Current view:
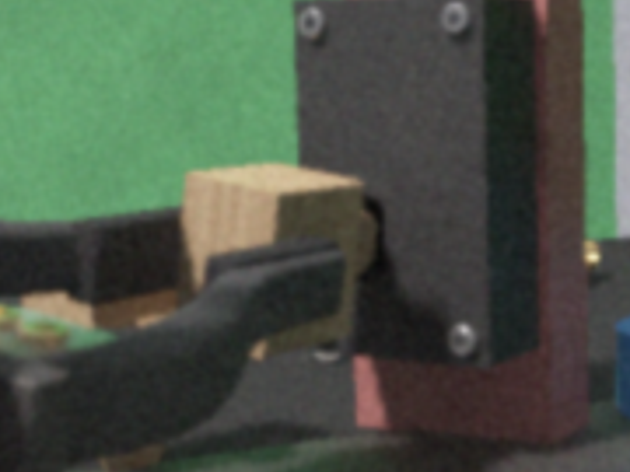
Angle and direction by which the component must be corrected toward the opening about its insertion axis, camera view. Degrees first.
9° counterclockwise
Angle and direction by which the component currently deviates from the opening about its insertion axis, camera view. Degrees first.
9° clockwise
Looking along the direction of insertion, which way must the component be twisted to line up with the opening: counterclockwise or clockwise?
counterclockwise
